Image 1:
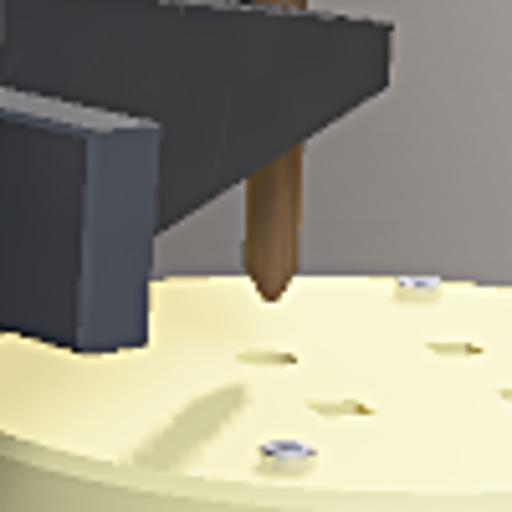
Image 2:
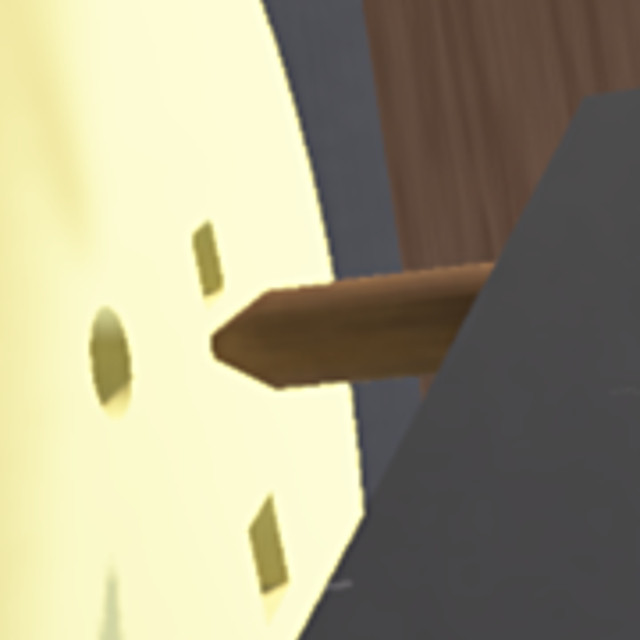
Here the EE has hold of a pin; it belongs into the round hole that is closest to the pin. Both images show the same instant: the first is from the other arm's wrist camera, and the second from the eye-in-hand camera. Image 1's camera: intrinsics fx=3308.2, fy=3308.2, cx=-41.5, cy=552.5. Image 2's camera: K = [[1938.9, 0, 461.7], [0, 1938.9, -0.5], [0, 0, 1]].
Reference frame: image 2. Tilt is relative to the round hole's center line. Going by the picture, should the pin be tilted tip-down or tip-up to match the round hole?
tip-down
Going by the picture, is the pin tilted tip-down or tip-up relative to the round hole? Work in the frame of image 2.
tip-up
